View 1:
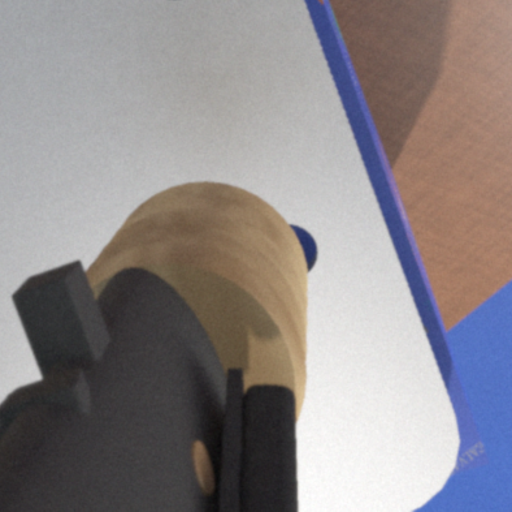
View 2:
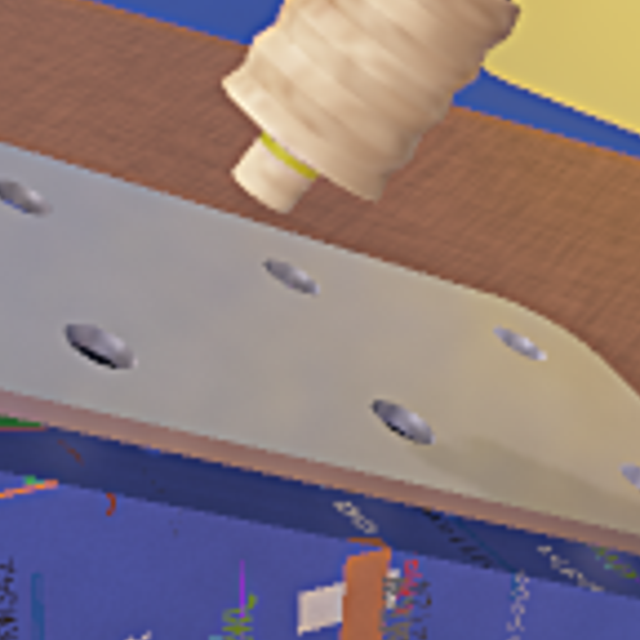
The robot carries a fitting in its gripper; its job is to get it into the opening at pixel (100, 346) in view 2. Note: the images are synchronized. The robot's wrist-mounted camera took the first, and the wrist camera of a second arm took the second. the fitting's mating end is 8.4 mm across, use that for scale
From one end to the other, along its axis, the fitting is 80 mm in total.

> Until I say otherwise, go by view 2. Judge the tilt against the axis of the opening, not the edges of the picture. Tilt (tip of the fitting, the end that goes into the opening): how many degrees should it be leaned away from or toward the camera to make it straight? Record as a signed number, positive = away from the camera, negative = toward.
4°
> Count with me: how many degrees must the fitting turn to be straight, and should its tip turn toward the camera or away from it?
4 degrees, away from the camera.
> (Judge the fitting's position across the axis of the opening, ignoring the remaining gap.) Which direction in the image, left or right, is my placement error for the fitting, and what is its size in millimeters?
Right, 8.3 mm
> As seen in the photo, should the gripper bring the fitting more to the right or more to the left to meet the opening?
It should bring it more to the left.
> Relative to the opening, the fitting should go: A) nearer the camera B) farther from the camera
A
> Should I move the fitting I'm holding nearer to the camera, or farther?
I should move it nearer.
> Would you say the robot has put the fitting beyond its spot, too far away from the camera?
Yes
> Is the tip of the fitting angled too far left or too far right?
Too far left
